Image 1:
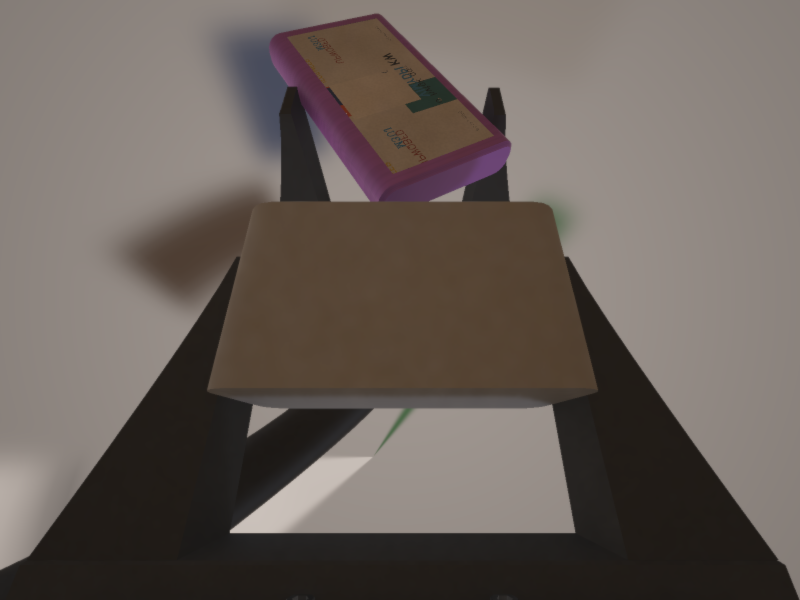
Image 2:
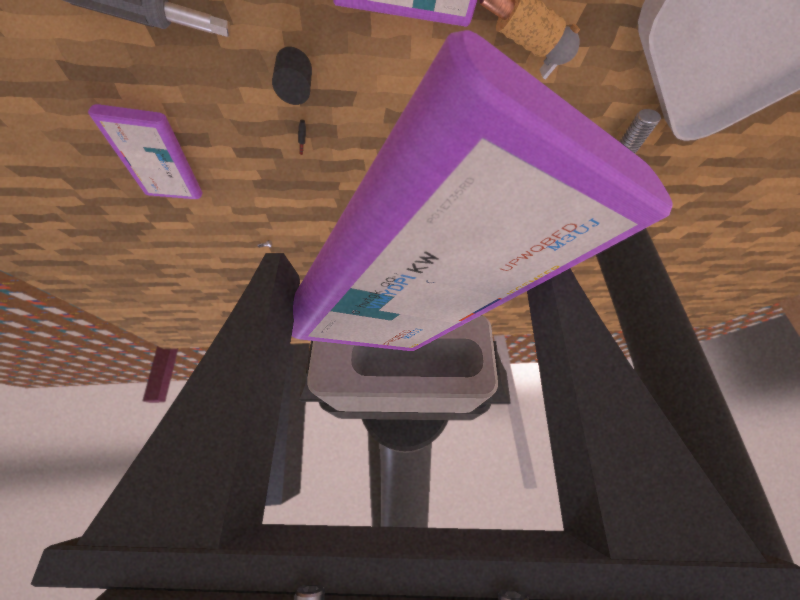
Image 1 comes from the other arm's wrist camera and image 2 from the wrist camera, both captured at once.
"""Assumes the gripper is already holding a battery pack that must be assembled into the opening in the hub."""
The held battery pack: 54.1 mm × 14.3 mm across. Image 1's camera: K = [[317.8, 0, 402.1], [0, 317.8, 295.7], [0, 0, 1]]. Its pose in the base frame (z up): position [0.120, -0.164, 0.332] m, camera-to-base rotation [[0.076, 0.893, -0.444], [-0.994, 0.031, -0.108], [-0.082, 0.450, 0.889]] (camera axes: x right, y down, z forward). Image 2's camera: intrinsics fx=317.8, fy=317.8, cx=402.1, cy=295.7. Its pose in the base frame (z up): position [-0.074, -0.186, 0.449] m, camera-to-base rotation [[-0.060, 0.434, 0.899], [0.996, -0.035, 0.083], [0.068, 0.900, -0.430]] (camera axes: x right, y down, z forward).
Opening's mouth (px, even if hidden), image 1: (382, 245)
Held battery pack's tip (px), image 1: (450, 181)
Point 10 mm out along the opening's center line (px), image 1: (383, 220)
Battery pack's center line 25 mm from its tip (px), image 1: (411, 135)
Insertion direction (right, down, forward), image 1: [0.00, 0.91, -0.42]
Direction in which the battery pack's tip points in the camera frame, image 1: [0.52, 0.79, -0.34]
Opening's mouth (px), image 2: (416, 356)
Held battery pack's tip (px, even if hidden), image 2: (358, 328)
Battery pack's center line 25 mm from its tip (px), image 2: (390, 301)
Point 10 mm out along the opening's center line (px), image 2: (417, 349)
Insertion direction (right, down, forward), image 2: [0.02, 0.46, 0.89]
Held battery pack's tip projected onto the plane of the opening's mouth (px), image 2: (366, 347)
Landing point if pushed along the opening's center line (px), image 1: (455, 238)
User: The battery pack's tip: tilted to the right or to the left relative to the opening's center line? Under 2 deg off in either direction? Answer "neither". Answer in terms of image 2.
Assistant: Left
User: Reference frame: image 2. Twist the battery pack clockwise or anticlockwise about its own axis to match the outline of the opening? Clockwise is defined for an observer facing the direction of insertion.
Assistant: Clockwise
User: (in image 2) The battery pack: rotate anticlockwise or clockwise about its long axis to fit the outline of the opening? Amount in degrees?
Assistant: 5 deg clockwise
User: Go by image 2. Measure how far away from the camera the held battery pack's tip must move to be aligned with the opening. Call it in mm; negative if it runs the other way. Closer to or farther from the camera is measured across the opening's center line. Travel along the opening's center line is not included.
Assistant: -8
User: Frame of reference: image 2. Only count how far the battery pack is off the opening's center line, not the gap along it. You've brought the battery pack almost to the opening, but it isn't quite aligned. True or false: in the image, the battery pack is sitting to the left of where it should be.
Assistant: True
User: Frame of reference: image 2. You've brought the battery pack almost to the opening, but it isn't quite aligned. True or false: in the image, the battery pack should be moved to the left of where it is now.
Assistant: False
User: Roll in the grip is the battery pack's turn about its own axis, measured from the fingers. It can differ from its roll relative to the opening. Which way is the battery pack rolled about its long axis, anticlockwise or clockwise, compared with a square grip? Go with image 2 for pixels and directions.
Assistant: Anticlockwise
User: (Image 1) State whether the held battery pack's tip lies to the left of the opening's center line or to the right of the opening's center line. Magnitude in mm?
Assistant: 23 mm right
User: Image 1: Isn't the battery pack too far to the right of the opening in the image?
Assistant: Yes
